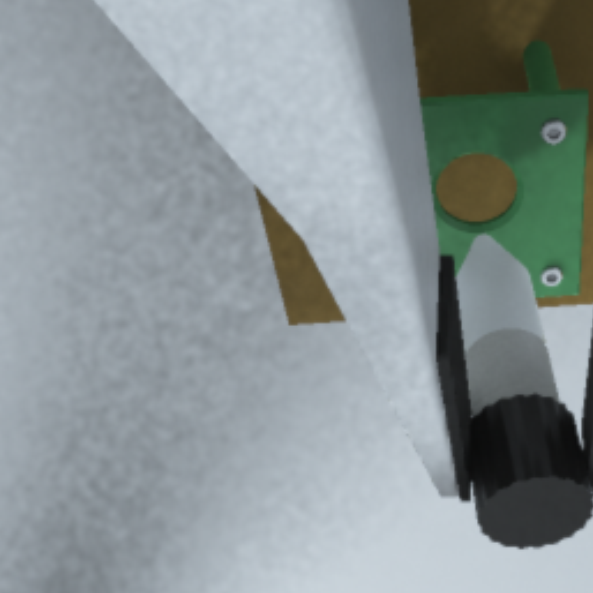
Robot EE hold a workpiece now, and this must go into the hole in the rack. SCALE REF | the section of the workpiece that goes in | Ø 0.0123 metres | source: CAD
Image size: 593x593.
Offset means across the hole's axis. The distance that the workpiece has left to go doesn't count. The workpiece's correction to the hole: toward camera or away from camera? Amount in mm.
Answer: Toward camera, 2 mm.
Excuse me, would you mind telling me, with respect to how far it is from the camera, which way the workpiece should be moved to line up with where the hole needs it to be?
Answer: Nearer the camera
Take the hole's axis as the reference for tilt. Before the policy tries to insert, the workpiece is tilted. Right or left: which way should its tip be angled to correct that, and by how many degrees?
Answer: Right, 3 degrees
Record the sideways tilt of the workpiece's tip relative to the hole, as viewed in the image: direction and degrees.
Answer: Left, 3°
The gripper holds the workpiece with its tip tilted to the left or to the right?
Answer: The tip is tilted to the left.
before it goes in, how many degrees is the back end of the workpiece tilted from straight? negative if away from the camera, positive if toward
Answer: -2°
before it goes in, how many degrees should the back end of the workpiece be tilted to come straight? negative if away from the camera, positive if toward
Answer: +2°
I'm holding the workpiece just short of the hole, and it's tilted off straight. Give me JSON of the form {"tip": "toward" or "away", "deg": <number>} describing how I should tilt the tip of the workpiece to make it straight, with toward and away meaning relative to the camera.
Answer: {"tip": "away", "deg": 2}
